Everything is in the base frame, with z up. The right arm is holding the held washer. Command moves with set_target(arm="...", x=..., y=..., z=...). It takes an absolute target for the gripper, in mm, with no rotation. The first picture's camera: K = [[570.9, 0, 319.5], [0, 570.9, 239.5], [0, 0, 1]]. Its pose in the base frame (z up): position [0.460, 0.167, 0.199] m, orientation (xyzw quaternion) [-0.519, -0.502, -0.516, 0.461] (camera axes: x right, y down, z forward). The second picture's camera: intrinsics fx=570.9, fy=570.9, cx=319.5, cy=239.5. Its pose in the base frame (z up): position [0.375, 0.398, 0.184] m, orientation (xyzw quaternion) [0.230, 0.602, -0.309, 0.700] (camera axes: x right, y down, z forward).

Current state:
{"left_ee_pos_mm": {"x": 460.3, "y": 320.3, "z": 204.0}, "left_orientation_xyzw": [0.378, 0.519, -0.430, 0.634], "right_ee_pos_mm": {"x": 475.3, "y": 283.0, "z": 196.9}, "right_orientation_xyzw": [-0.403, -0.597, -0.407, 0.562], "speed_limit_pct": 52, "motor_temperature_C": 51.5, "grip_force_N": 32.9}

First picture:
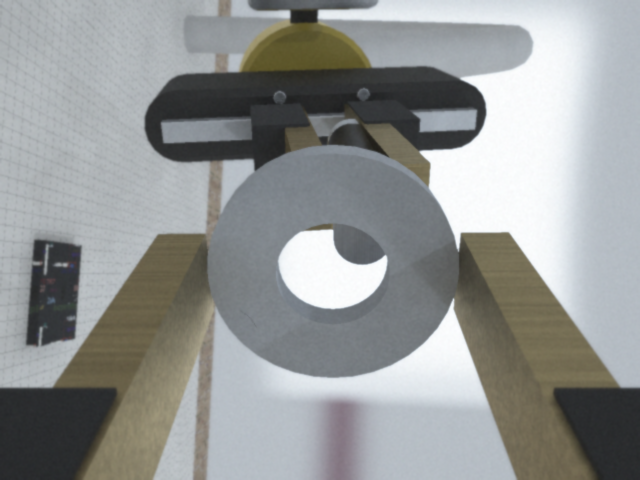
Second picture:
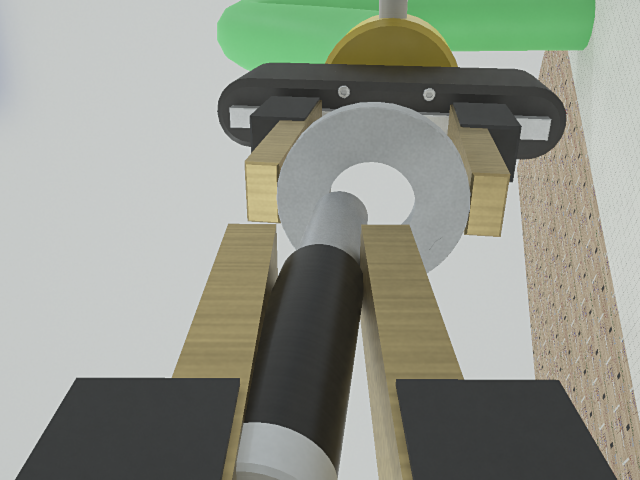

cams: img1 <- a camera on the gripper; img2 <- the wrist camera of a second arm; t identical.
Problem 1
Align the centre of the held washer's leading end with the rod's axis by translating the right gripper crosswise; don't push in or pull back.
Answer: set_target(arm="right", x=474.6, y=283.0, z=203.8)
